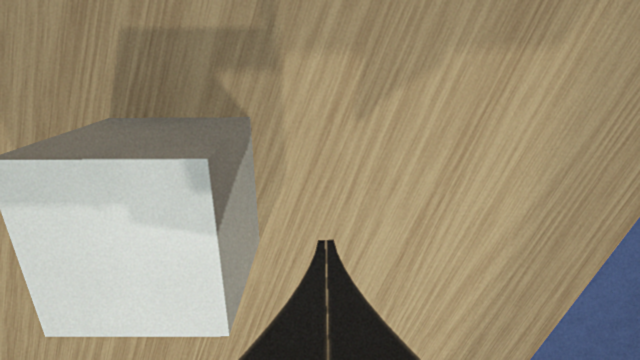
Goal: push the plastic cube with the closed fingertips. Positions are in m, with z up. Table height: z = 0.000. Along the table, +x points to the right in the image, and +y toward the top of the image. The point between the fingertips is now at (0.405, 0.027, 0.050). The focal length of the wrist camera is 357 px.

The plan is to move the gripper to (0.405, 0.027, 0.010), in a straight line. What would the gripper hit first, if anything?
Nothing

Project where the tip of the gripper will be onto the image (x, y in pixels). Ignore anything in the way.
(325, 192)

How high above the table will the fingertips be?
0.010 m
